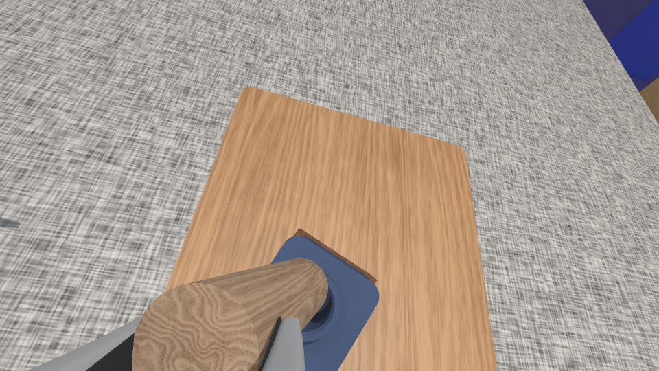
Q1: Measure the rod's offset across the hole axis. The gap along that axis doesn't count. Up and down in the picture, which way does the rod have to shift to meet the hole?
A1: Down

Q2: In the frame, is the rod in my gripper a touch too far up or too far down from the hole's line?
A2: up

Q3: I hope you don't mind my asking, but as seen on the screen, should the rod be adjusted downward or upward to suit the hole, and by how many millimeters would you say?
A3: Downward, 17.6 mm

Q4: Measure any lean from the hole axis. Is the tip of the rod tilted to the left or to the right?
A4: The tip is tilted to the right.

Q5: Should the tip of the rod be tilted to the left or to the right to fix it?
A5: The tip should be tilted to the left.

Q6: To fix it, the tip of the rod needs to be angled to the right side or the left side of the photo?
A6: It needs to be angled to the left side.
